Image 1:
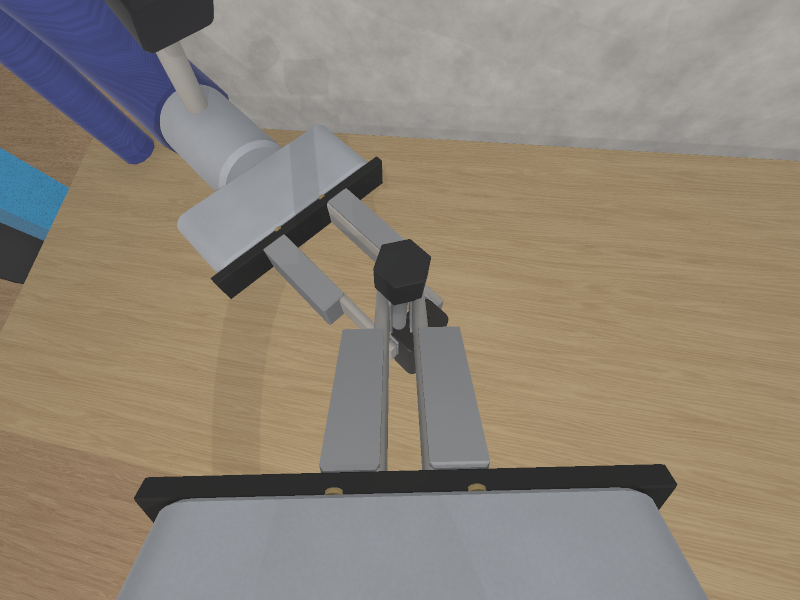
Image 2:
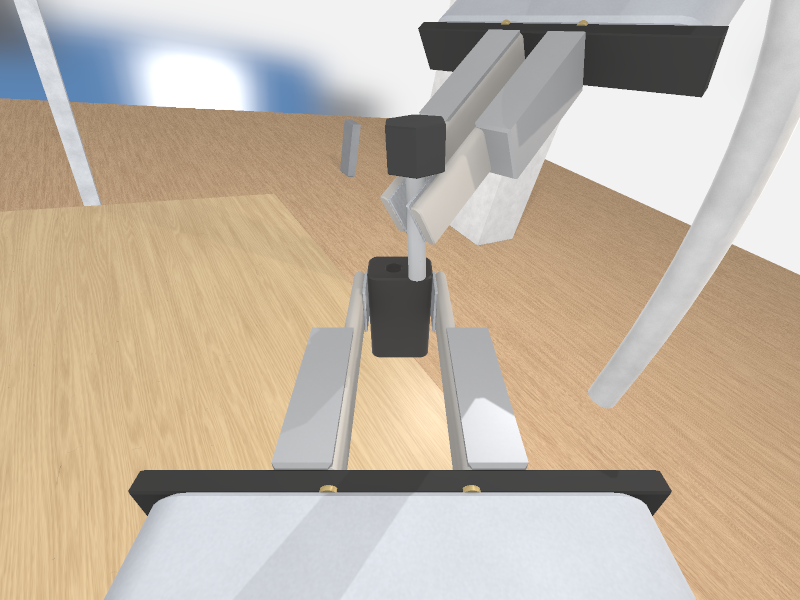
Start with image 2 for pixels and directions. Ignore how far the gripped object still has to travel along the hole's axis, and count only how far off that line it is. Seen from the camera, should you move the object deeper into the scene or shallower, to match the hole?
Deeper
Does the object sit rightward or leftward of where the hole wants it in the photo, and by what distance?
Rightward, 10.6 mm
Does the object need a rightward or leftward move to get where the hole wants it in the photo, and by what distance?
Leftward, 10.6 mm
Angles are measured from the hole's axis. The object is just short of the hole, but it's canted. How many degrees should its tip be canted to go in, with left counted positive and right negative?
+2.3°
